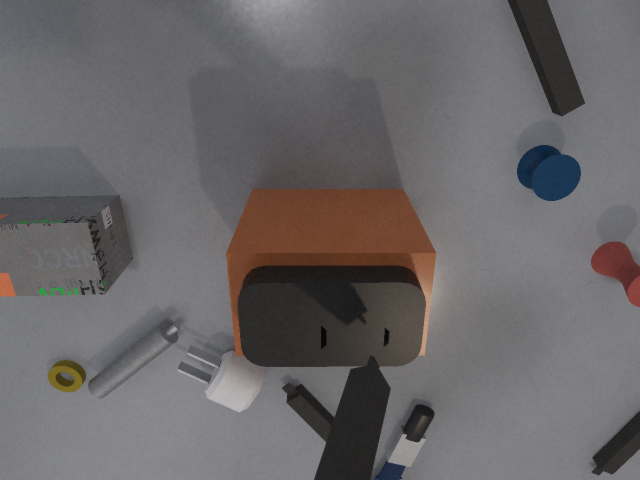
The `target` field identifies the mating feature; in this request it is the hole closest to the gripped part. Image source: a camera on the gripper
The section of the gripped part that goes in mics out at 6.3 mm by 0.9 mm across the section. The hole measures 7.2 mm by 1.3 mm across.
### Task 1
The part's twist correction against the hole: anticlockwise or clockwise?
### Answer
The twist correction is clockwise.
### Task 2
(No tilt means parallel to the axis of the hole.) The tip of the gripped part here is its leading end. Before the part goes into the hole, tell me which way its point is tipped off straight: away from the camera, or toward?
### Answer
Toward
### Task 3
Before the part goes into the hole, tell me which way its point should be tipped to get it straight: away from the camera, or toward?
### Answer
Away
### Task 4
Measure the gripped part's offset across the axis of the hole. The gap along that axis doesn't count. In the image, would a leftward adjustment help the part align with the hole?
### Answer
No
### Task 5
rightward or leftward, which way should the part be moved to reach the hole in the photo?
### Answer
rightward
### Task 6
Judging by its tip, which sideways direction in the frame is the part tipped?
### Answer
Right
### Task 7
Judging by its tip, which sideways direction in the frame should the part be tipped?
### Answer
Left
